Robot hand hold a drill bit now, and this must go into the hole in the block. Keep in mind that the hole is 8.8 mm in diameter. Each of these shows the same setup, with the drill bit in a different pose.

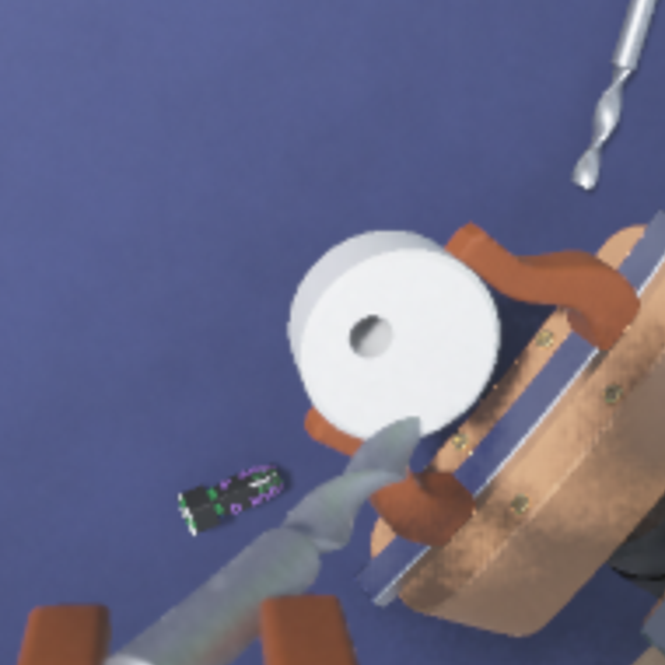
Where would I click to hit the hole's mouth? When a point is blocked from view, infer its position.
[371, 337]

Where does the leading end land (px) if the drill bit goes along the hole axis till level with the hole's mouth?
[350, 340]

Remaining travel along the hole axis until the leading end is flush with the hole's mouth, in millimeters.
45.7 mm

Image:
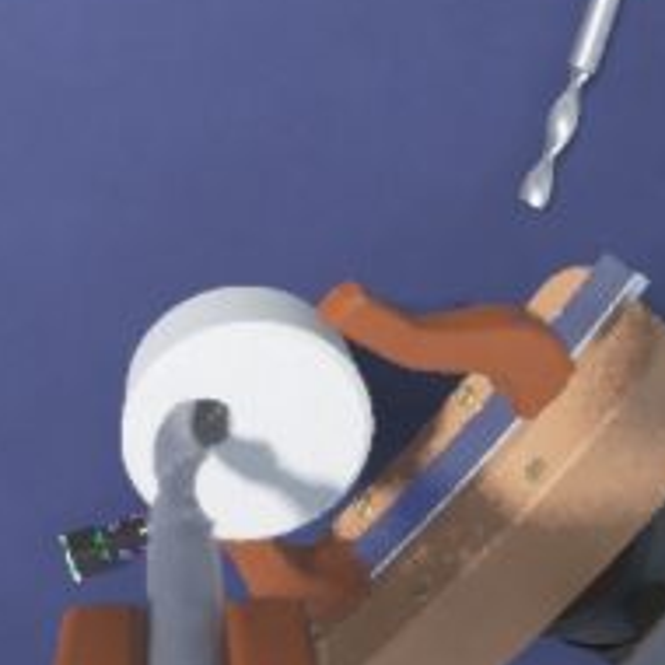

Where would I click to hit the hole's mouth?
[206, 423]

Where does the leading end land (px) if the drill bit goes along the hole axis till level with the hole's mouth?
[179, 410]

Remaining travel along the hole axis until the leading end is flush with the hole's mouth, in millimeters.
3.7 mm

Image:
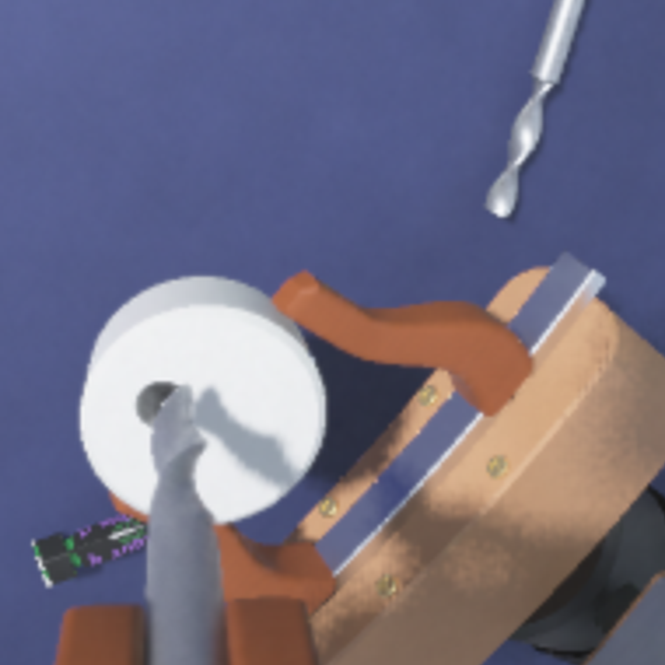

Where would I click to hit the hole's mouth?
[162, 405]

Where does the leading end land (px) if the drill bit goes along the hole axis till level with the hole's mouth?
[177, 386]

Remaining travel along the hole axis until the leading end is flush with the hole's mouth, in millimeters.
8.2 mm

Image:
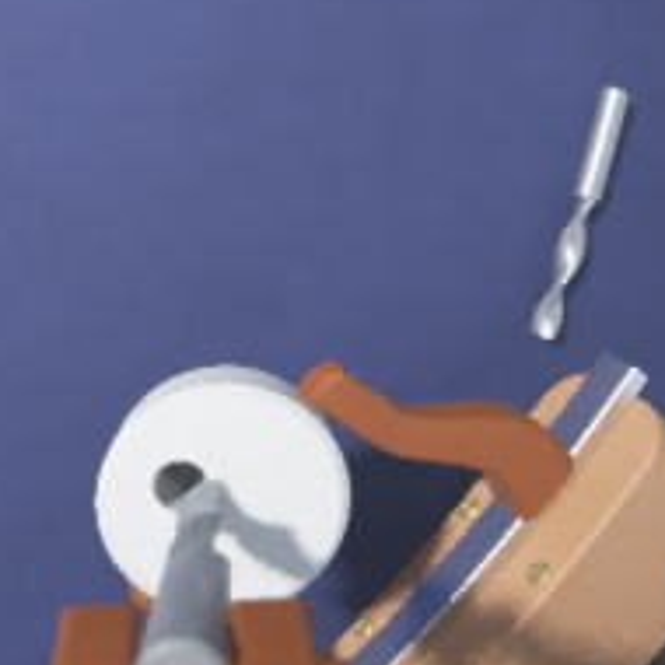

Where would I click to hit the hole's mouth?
[180, 486]

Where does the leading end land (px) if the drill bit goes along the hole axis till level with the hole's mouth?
[207, 498]

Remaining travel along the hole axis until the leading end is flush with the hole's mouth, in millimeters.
2.1 mm
